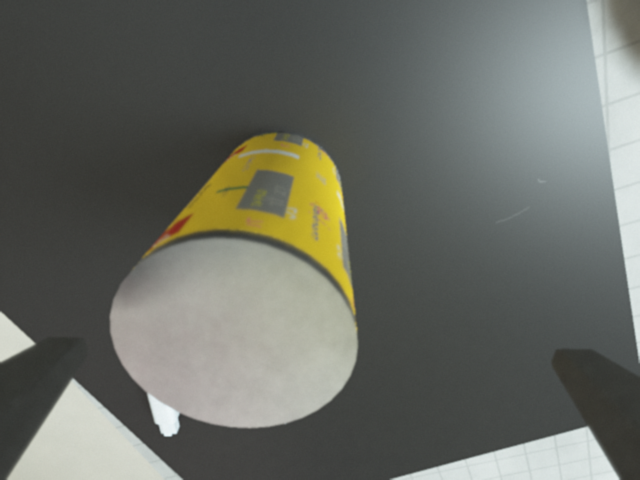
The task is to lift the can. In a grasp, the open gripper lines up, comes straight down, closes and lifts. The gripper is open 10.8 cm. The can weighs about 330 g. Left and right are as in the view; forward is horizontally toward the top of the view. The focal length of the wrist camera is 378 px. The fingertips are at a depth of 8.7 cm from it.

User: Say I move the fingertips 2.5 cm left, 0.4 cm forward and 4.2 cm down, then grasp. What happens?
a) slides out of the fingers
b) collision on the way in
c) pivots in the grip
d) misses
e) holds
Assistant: e

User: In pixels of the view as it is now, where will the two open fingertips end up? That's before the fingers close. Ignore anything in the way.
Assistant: (79, 243) and (410, 250)
